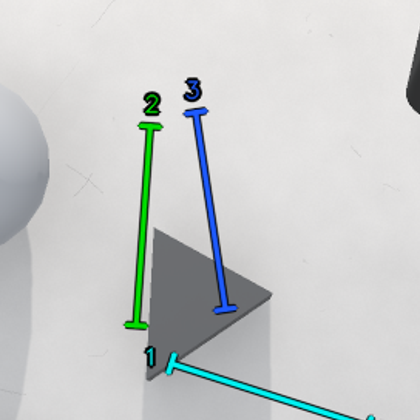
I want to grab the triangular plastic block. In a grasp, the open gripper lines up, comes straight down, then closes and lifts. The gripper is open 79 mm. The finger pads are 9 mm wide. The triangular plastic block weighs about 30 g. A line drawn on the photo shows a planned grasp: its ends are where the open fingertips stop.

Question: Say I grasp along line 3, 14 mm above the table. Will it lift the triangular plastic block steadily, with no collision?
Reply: No
